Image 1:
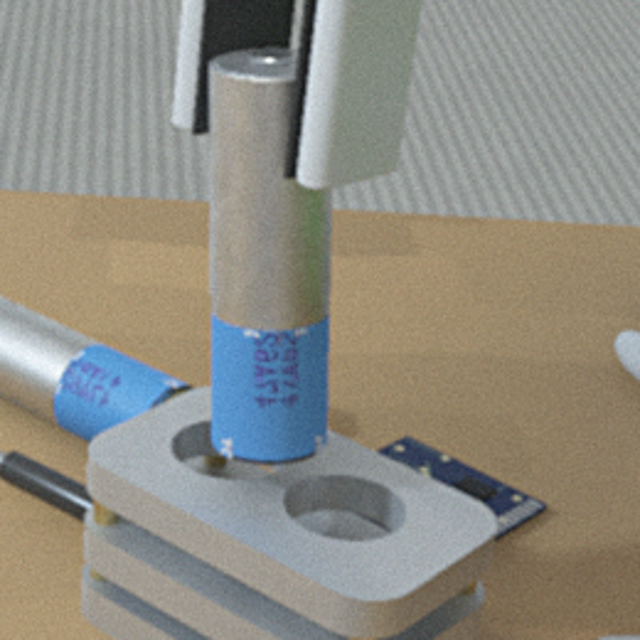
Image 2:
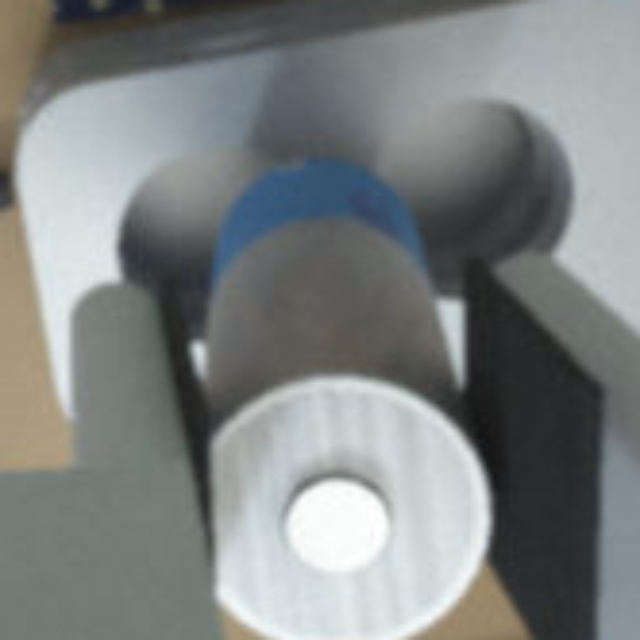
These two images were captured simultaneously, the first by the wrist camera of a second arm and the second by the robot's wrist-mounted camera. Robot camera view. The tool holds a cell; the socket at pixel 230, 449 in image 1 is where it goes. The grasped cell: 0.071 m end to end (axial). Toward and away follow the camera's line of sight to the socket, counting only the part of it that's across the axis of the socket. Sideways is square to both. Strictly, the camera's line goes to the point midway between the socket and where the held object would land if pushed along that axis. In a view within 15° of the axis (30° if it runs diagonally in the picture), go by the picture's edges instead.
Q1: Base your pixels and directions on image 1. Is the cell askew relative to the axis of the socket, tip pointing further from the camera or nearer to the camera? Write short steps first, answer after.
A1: If it were straight, the cell would be seen about 60° from end-on
It's seen about 64° from end-on
Its rear end leans 64 - 60 = 4° further from the camera, so its tip points nearer to the camera
Final answer: nearer
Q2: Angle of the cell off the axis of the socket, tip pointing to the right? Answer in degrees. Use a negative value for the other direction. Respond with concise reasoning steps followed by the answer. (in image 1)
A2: Tip at (269, 441)
50 mm back along its center line: (271, 177)
If it were straight, that would be at (297, 186)
The difference has a component of 26.5 px to the left
At about 5.88 px/mm, that's 26.5 / 5.88 = 4.5 mm
Its rear end leans asin(4.5 / 50) = 5° that way, so its tip points to the right
Final answer: +5
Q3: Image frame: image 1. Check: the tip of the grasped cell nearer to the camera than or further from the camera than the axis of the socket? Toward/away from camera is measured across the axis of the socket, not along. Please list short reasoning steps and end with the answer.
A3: Image 1: tip at (269, 441), socket at (230, 449)
Image 2: tip at (317, 255), socket at (218, 247)
Let g be the gap along the axis, d the offset away from image 1's camera, and s the offset to the right in image 1
s ≈ 7.2 mm
In image 1 it looks 2.1 mm out along the axis: 0.86 g + 0.5 d - 0.01 s = 2.1
In image 2 it looks 4.3 mm out along the axis: 0.26 g - 0.86 d - 0.44 s = 4.3
Solving: g = 6.4 mm, d = -6.7 mm
Final answer: nearer
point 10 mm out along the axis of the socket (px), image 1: (234, 402)
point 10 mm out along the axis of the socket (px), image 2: (226, 270)
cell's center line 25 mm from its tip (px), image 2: (322, 326)
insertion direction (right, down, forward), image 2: [0.03, -0.33, 0.94]
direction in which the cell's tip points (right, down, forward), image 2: [0.15, -0.34, 0.93]
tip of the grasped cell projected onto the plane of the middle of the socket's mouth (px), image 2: (309, 240)
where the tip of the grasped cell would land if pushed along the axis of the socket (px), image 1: (266, 471)
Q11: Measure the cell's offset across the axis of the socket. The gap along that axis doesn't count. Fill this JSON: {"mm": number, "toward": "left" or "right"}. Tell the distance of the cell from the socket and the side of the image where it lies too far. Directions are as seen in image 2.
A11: {"mm": 9.2, "toward": "right"}
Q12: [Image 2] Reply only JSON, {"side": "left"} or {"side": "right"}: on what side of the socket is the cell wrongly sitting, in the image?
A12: {"side": "right"}
